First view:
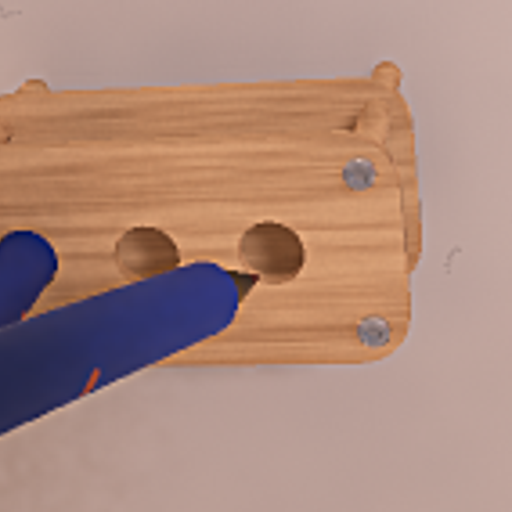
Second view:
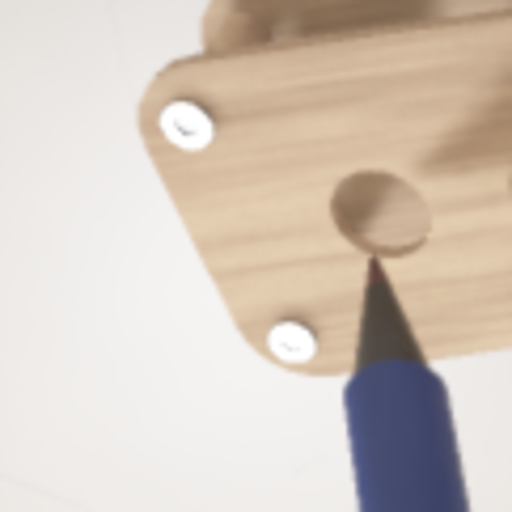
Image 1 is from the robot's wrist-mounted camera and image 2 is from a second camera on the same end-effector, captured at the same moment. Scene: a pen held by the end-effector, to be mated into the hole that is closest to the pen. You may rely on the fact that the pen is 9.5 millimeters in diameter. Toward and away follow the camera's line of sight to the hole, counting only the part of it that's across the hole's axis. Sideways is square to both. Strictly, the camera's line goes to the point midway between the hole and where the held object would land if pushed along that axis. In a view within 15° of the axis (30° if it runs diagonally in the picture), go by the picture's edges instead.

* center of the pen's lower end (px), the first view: x=255, y=277
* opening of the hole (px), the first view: x=271, y=253
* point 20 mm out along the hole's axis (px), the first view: x=246, y=317
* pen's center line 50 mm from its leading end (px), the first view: x=94, y=342
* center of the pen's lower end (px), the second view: x=374, y=260
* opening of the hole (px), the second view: x=381, y=215
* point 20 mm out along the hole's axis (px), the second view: x=345, y=305
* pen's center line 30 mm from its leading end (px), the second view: x=410, y=481
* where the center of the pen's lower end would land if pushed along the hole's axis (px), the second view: x=389, y=219
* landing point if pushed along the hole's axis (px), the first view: x=266, y=249

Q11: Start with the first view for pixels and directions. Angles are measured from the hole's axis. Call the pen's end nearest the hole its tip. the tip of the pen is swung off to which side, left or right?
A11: right

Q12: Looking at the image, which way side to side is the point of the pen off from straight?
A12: Right

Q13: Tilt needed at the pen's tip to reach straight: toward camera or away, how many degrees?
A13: Toward, 13°

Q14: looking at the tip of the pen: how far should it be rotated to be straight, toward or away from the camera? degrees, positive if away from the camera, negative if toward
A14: -13°

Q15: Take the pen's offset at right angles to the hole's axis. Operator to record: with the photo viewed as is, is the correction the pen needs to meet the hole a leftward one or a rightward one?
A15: Rightward

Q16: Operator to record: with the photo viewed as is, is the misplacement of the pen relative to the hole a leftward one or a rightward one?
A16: Leftward
